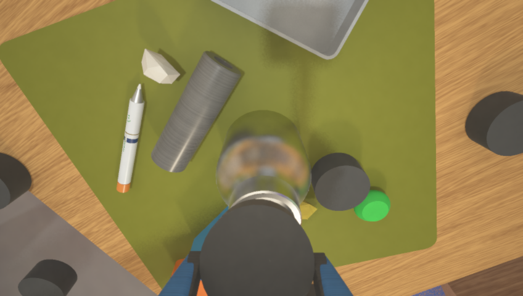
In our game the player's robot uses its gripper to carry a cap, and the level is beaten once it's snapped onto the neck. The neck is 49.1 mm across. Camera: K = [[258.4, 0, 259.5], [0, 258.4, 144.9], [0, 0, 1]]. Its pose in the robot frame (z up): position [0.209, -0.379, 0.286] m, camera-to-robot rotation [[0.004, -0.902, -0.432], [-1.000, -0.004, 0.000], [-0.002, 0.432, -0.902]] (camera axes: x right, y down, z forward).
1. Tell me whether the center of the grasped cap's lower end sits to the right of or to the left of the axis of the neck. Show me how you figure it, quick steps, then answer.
Leading end at [257, 246], neck at [264, 222]
Gap along the axis ≈ 19.5 mm
Pushed straight on, it lands at [258, 223]
Its miss has a component of 6.1 px left
Scale that way ≈ 1.54 px/mm
Offset = 6.1 / 1.54 = 4.0 mm
Answer: left
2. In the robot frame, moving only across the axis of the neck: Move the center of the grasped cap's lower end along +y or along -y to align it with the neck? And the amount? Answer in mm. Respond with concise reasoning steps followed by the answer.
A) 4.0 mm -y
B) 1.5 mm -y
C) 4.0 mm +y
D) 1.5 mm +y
Move right ≈ 4.0 mm, along [0.01, -1.00, 0.00]
Move to the far side ≈ -0.1 mm, along [-1.00, -0.01, 0.00]
y: 4.0 × -1.0 + -0.1 × -0.01 = -4.0 mm
Answer: A
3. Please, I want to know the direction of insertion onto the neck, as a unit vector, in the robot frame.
[0.00, 0.00, -1.00]
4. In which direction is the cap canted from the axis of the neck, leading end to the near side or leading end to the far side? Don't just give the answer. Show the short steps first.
If it were straight, the cap would be seen about 47° from end-on
It's seen about 16° from end-on
Its rear end leans 47 - 16 = 31° to the near side, so its leading end points to the far side
Answer: far side
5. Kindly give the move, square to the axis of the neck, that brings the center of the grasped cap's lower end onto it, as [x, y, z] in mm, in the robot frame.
[0.1, -4.0, 0.0]
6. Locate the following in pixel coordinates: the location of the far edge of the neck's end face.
[264, 249]
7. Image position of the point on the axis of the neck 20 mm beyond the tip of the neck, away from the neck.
[264, 247]
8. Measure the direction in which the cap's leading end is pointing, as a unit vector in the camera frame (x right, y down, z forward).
[0.01, 0.10, 1.00]
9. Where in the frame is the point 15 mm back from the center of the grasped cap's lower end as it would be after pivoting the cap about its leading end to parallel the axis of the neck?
[257, 268]
